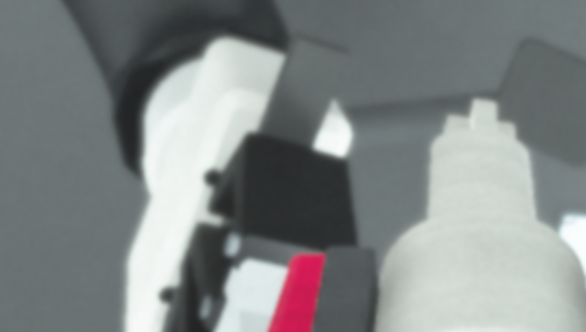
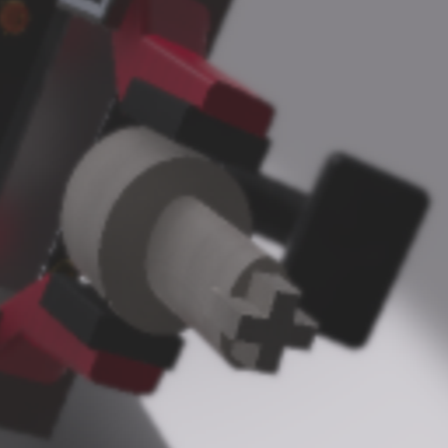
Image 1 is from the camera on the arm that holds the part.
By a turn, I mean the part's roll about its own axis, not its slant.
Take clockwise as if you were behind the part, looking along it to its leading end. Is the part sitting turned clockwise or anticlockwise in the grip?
clockwise
